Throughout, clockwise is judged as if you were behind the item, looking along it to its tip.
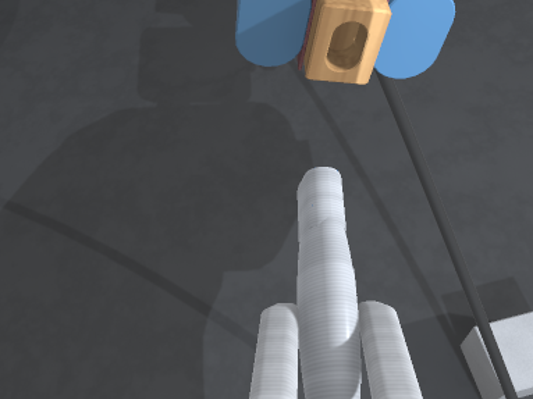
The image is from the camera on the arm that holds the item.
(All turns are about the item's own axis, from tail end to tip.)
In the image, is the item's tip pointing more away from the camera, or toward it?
away
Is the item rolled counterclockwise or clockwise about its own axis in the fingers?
clockwise
